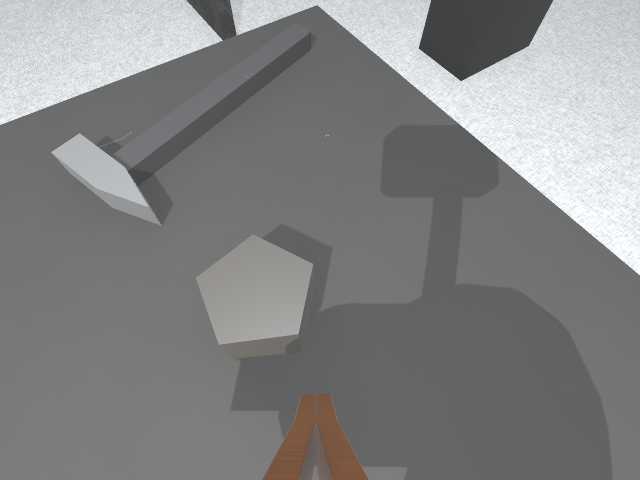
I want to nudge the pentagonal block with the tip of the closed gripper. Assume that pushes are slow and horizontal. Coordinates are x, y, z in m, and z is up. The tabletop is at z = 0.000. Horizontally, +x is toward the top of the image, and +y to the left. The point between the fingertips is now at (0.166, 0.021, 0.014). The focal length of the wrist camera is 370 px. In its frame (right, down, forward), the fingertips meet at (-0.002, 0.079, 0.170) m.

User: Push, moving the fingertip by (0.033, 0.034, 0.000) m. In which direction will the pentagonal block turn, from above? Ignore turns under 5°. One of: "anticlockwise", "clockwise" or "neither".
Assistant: clockwise

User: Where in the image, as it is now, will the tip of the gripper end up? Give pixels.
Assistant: (248, 341)

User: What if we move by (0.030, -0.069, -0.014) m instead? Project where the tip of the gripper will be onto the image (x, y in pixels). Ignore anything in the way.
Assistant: (445, 353)

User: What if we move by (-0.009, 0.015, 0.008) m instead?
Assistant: (281, 434)

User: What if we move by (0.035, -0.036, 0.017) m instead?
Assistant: (393, 326)

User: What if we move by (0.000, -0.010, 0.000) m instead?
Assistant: (338, 412)
